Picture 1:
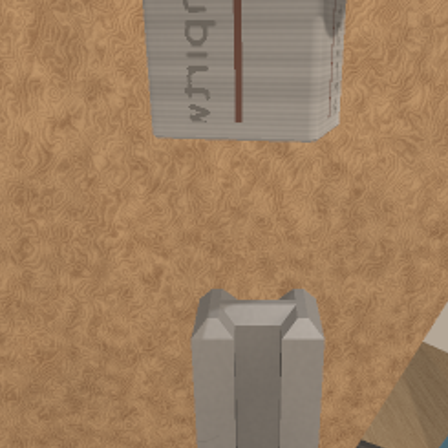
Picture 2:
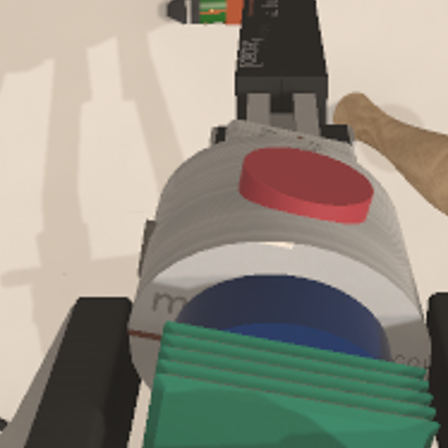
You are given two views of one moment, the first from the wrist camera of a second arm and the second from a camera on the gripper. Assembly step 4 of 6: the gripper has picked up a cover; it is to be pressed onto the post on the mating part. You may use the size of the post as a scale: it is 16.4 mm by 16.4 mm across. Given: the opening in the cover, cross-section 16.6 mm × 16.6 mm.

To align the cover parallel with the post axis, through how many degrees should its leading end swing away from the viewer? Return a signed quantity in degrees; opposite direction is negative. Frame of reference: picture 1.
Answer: 0

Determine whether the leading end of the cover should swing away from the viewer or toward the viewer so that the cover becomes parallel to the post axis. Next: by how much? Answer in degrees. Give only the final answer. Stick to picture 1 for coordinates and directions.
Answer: 0°

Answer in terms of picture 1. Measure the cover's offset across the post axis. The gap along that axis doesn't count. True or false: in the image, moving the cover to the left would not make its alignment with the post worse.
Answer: False

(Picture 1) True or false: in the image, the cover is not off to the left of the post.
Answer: False

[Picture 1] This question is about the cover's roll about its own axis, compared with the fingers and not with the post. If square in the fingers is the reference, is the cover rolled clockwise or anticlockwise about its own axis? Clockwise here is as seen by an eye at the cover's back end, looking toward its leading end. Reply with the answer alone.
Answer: Clockwise

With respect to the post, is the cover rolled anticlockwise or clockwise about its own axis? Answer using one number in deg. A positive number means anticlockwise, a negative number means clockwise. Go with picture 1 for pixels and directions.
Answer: -13

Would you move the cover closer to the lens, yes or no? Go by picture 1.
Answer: Yes

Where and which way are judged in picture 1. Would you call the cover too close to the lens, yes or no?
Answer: No
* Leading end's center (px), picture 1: (251, 131)
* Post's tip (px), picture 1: (257, 302)
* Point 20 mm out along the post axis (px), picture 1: (257, 123)
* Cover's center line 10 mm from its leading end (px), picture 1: (250, 38)
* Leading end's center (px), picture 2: (279, 190)
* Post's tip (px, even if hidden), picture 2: (284, 233)
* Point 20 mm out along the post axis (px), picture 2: (285, 283)
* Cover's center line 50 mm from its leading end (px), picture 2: (281, 353)
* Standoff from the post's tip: 18 mm
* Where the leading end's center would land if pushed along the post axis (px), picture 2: (278, 151)
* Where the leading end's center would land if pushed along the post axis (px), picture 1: (251, 268)
